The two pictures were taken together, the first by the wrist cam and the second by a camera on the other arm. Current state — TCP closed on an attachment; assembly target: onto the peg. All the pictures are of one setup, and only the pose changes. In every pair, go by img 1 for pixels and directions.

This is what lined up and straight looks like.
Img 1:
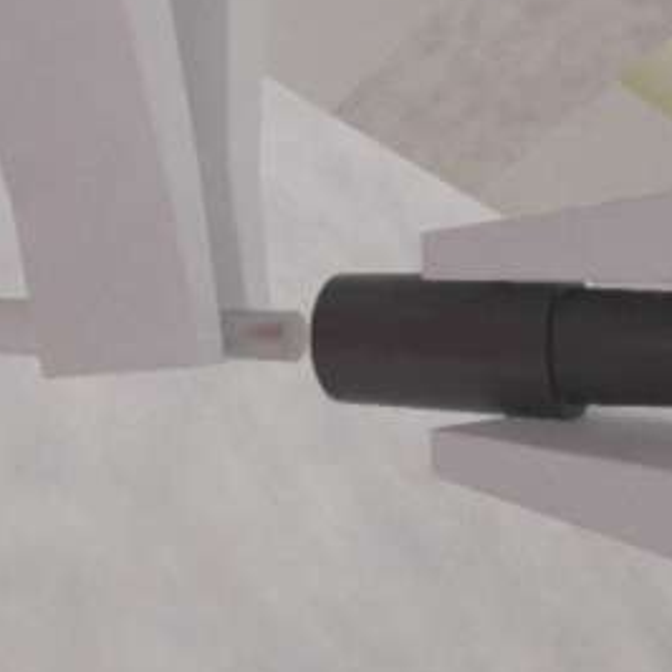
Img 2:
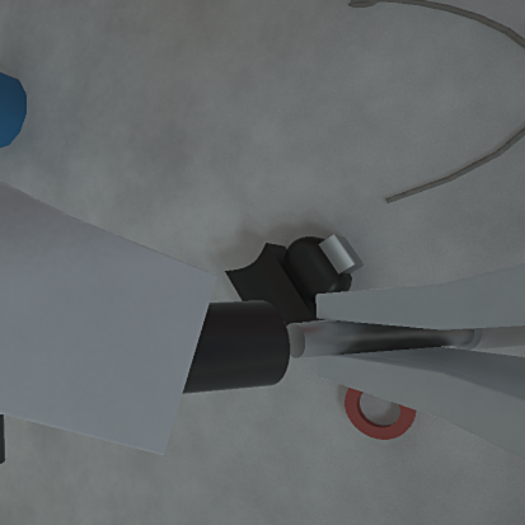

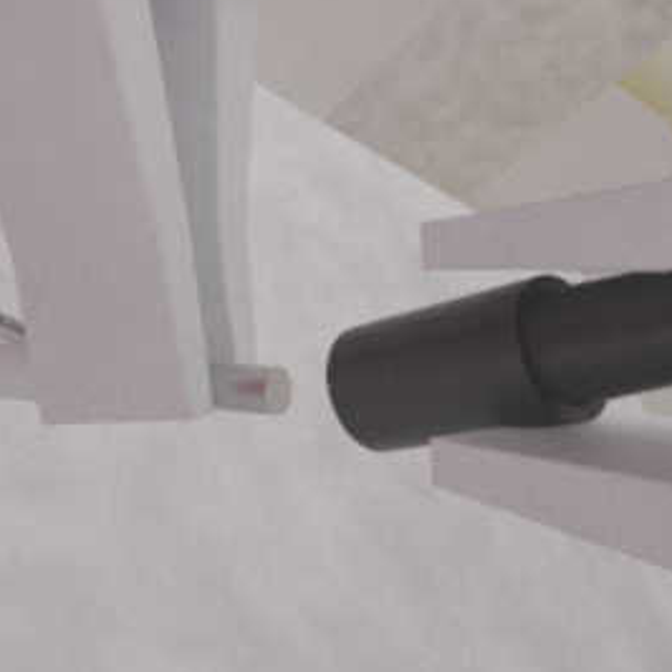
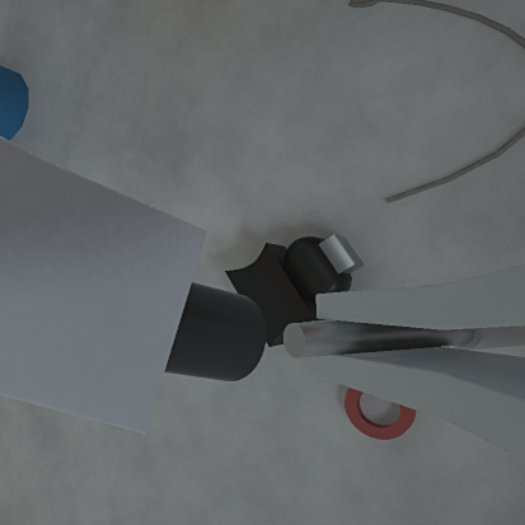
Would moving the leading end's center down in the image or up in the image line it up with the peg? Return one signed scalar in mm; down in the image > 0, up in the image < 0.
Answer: 0.9
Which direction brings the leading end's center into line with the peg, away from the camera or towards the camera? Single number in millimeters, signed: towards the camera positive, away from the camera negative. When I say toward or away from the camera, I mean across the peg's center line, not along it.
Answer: -1.4
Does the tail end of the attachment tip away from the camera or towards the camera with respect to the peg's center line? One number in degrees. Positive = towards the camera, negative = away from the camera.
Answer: 15
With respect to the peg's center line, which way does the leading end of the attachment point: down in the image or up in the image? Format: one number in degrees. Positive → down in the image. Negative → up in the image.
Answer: 12
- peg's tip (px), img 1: (279, 391)

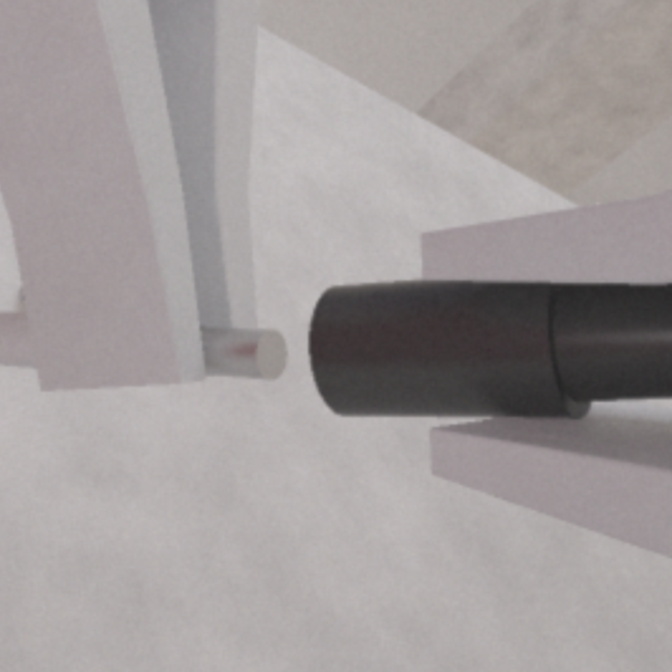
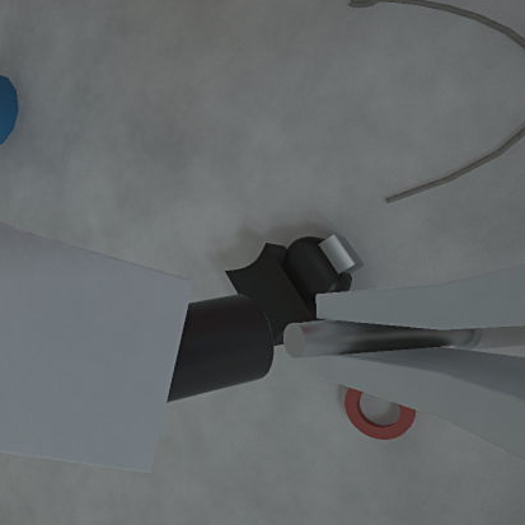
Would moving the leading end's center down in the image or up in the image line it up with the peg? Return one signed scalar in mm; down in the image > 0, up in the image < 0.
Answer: 0.8
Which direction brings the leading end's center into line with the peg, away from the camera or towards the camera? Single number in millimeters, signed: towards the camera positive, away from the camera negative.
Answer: -1.3
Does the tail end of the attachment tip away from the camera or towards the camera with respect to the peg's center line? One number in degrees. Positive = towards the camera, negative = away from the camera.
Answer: -6
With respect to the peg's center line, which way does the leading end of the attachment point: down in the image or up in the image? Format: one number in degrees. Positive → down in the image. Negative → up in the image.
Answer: 5
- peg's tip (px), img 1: (272, 354)
